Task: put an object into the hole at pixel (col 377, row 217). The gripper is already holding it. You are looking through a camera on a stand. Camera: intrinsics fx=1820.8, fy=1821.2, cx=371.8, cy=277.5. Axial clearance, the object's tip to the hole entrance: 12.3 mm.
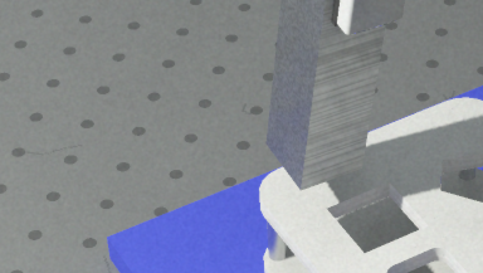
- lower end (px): (313, 156)
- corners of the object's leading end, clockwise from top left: (265, 143), (326, 123), (361, 169), (300, 191)
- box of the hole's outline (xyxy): [326, 182, 428, 253]
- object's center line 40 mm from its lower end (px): (329, 42)
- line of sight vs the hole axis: 46°
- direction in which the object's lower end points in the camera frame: [-0.12, 0.64, 0.76]
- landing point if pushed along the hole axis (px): (315, 191)
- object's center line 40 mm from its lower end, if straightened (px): (309, 34)

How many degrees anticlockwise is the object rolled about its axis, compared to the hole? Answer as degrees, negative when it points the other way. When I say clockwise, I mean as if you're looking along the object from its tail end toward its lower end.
0

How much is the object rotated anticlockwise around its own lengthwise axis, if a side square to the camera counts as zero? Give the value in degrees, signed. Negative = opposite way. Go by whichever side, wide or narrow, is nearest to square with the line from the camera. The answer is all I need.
35

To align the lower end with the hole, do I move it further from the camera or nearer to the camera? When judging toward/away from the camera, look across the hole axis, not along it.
nearer

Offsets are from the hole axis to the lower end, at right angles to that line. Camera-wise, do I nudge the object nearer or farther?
nearer

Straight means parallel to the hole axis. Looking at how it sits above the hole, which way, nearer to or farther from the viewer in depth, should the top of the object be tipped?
Away from the viewer

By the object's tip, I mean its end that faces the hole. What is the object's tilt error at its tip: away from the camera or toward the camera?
The tip is off by 4° away from the camera.

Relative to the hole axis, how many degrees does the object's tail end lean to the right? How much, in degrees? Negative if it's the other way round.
7

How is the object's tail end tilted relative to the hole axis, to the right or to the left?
right
